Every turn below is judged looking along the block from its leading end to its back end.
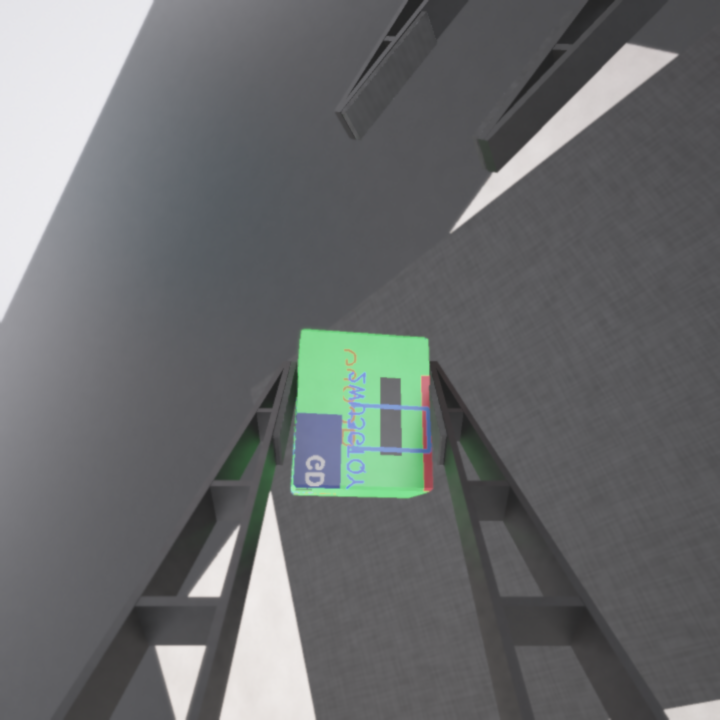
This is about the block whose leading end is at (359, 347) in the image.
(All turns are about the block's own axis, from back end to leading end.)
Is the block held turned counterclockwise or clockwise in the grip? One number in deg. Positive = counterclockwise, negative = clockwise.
9
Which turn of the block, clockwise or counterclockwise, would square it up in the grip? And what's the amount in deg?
9° clockwise
